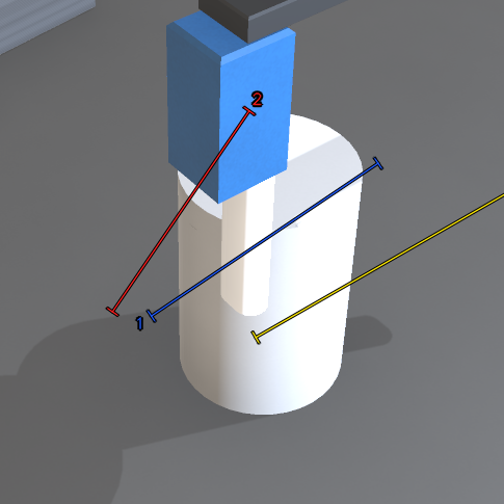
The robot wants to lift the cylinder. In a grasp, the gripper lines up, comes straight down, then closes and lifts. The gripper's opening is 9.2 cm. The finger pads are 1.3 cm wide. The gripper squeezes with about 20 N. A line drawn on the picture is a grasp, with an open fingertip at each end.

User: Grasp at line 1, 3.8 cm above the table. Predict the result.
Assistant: It's held firmly, and lifts cleanly.
